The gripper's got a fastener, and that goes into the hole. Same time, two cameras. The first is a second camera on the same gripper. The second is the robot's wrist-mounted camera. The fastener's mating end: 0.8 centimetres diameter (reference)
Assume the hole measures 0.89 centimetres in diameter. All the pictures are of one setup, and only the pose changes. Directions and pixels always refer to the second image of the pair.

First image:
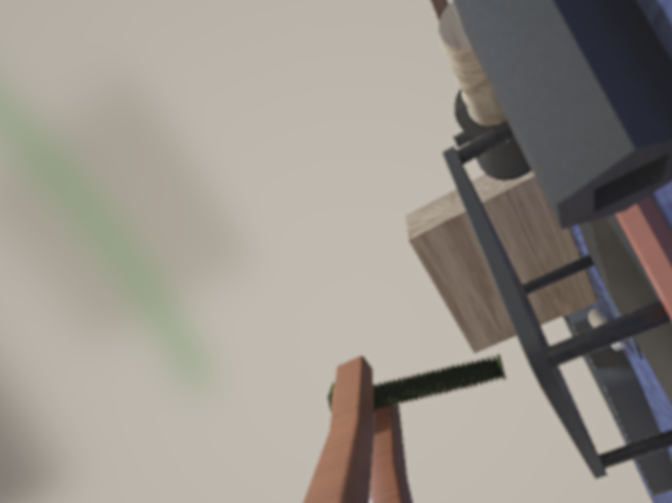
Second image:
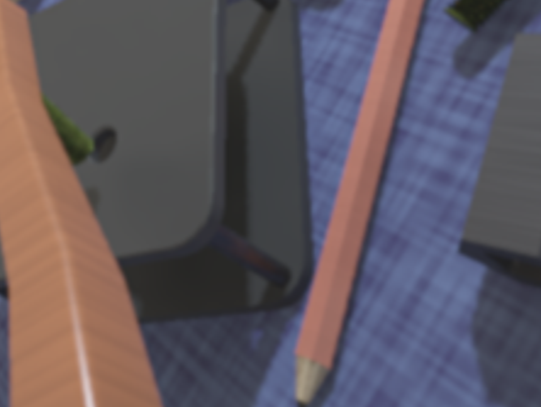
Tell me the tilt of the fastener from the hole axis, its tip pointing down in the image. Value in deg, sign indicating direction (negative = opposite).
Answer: 9

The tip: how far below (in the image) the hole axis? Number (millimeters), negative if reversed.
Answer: 4.1

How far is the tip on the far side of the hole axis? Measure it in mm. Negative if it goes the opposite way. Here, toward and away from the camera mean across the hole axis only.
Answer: -5.8

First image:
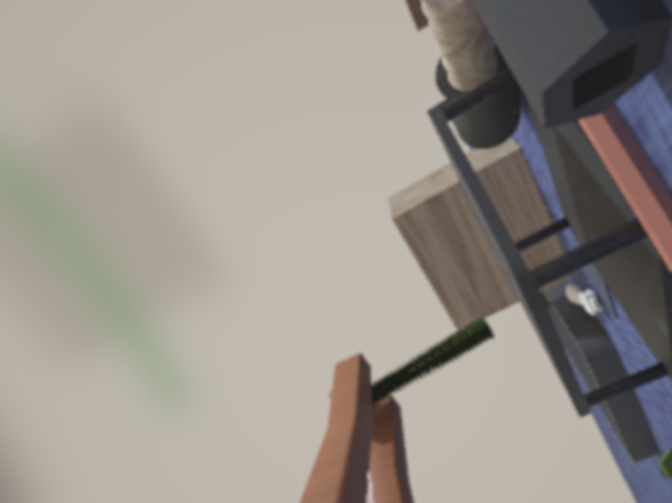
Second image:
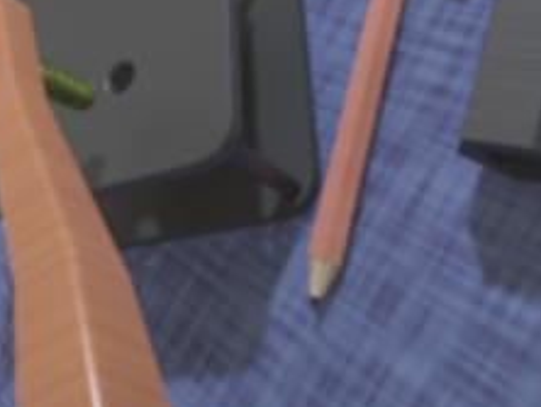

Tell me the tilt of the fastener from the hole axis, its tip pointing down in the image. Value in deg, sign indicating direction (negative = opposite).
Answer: -4

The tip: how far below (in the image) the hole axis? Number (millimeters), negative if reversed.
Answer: 8.9

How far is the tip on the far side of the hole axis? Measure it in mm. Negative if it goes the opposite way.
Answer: -7.0

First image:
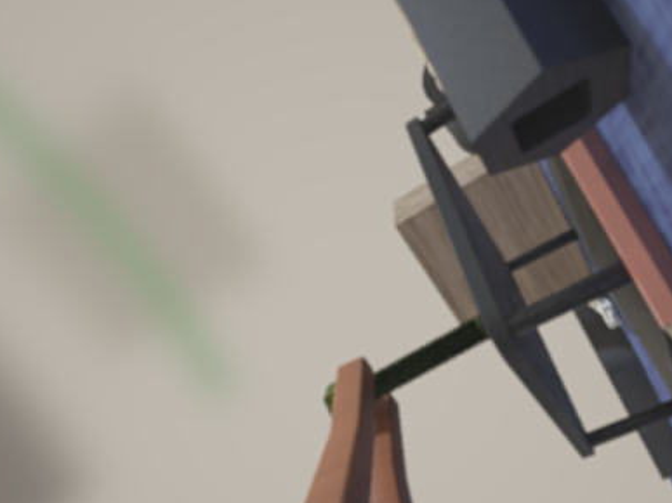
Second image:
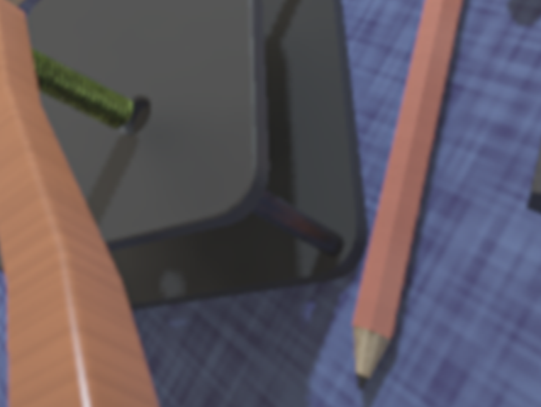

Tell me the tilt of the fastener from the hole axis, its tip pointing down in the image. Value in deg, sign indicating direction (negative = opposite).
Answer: -3

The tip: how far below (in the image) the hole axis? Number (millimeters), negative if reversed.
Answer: 1.3

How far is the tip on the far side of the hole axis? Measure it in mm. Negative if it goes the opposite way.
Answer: -2.1

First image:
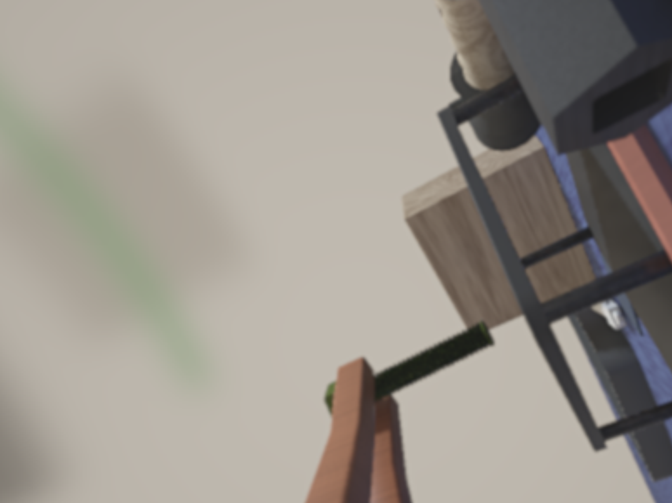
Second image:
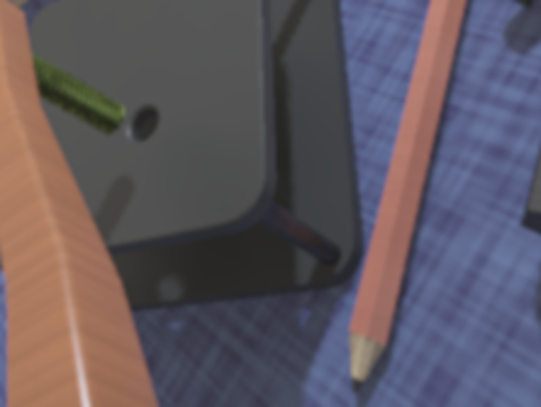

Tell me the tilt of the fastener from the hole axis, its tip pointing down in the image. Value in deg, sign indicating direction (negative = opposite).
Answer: -3

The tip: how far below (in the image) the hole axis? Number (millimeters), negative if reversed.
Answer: 2.9

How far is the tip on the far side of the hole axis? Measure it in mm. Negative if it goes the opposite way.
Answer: -4.5
